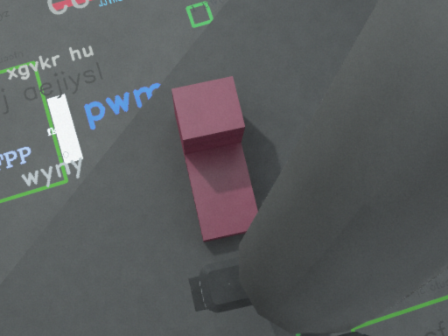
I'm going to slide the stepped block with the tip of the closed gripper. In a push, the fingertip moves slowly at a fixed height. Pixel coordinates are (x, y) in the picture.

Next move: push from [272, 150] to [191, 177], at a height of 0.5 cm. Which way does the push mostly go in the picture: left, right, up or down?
left

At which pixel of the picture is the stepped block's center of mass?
[212, 141]

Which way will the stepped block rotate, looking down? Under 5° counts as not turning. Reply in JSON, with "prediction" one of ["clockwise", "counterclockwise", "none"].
{"prediction": "clockwise"}
